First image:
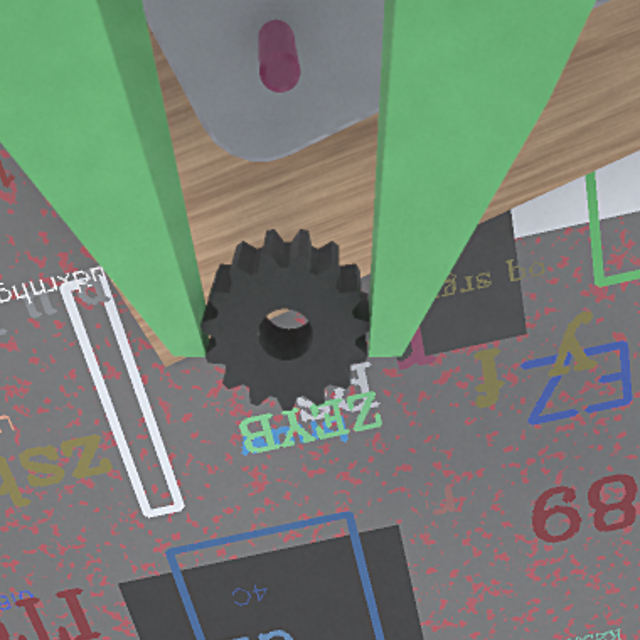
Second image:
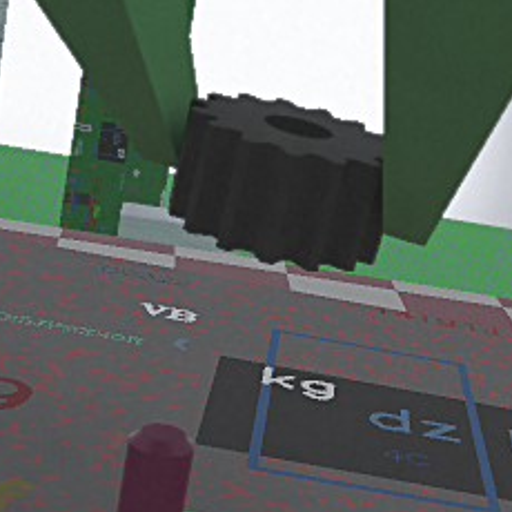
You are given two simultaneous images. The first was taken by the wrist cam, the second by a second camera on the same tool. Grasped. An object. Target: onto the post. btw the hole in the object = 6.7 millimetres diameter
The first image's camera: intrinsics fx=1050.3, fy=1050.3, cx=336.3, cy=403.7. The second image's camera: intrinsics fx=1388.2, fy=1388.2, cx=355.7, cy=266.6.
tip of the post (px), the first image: [280, 73]
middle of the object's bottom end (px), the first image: [289, 304]
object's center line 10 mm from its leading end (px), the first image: [285, 334]
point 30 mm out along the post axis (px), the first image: [287, 137]
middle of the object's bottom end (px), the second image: [273, 228]
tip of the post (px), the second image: [163, 432]
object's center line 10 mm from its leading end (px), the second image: [297, 130]
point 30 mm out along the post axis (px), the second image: [227, 59]
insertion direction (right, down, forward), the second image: [-0.19, 0.95, 0.25]
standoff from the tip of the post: 12 mm
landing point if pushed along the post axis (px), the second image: [252, 341]
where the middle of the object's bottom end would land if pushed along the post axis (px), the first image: [286, 270]
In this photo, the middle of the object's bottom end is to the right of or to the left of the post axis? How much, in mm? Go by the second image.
right, 6 mm
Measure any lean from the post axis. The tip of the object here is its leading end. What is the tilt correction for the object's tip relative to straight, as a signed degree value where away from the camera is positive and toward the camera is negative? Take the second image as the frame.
-4°
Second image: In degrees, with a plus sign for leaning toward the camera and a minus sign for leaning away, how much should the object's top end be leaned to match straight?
-4°
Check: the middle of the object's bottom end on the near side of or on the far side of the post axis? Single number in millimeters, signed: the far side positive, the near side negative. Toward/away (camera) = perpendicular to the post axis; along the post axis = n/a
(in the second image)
+26
